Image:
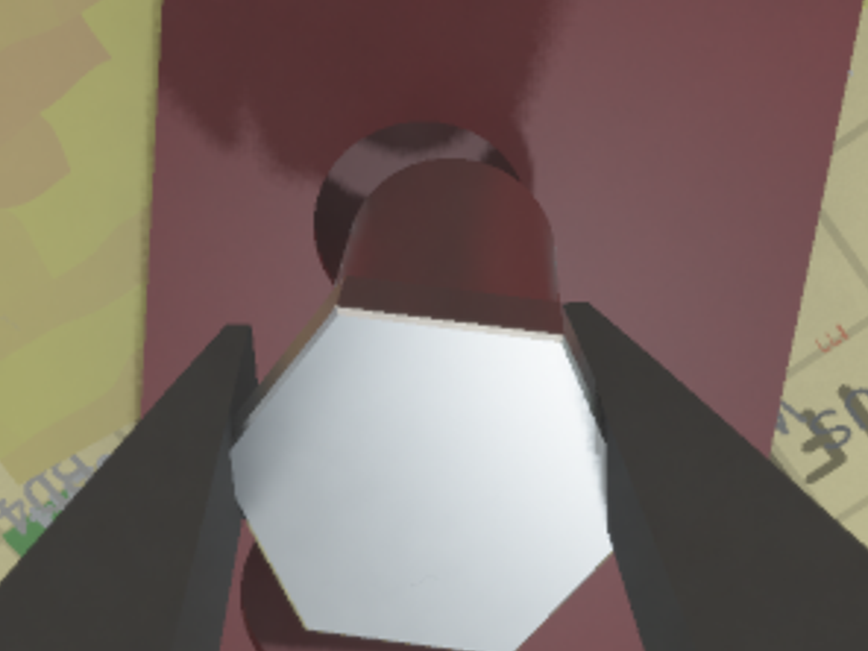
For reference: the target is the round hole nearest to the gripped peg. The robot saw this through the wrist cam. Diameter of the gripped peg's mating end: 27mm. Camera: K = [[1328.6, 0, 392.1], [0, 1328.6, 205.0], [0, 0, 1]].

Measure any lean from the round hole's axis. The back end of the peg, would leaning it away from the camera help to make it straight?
No
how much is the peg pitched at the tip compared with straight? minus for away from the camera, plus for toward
+3°
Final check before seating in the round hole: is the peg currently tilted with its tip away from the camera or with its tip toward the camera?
It is tilted with its tip 3° toward the camera.
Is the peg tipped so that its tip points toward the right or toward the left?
Its tip points toward the right.
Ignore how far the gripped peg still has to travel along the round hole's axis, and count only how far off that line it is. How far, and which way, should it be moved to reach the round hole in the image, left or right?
3 mm left
